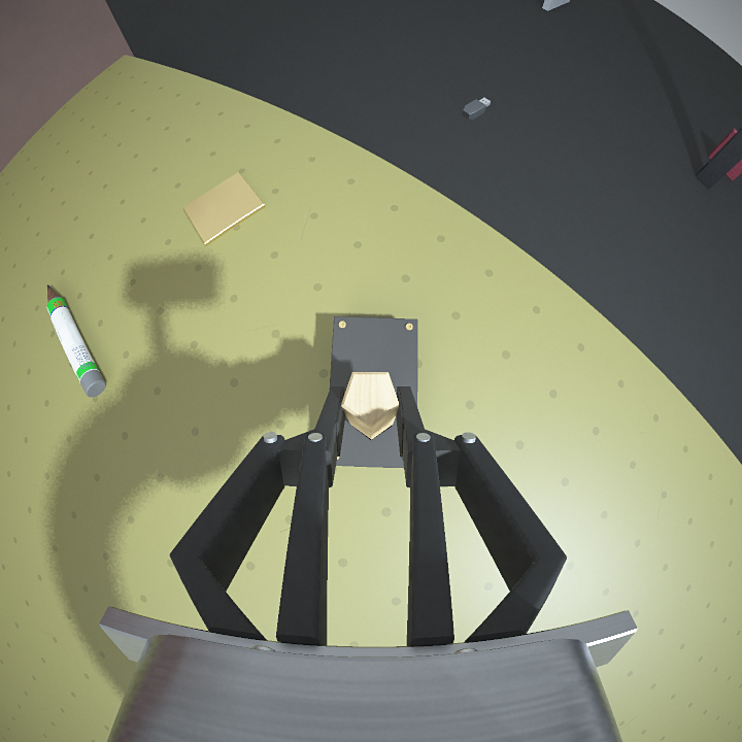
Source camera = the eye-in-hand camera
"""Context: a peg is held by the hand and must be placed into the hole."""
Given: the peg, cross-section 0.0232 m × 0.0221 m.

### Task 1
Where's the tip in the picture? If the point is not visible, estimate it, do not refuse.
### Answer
(371, 417)

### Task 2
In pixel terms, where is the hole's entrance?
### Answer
(371, 418)

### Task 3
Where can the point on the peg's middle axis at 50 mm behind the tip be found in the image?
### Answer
(370, 401)

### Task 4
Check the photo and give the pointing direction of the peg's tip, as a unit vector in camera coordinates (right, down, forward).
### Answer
[0.00, 0.25, 0.97]

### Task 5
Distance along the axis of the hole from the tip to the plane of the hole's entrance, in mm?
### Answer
Unclear when looking along the axis: probably 1 to 24 mm. A look from the side would settle it.

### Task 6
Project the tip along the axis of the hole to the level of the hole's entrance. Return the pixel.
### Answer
(371, 418)

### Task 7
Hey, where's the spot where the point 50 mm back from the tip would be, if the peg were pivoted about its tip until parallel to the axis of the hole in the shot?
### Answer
(371, 406)

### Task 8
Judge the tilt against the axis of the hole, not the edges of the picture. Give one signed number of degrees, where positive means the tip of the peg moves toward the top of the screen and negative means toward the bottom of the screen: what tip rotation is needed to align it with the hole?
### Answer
2.5
